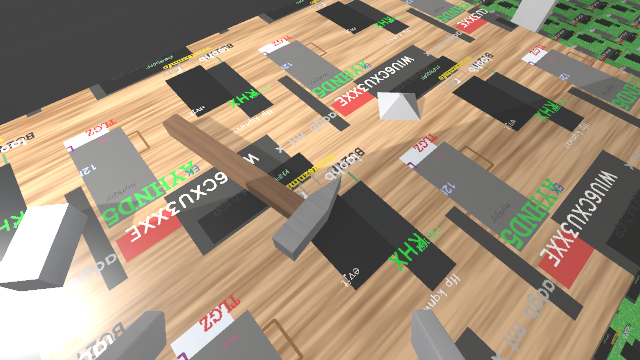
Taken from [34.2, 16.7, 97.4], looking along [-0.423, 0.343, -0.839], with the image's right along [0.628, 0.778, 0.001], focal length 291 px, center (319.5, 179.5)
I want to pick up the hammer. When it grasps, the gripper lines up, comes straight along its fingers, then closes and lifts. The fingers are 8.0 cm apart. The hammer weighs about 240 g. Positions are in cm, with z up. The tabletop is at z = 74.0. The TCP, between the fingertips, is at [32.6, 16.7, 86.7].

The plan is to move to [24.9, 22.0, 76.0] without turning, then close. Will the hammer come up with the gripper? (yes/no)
no

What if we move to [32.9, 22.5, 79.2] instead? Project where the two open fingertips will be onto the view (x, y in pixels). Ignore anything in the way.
[314, 279] and [445, 278]

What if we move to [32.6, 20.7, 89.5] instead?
[256, 218] and [526, 217]

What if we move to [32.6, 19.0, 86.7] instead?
[229, 281] and [453, 279]

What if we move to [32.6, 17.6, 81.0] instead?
[233, 328] and [391, 327]

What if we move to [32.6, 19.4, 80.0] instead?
[266, 307] and [410, 306]
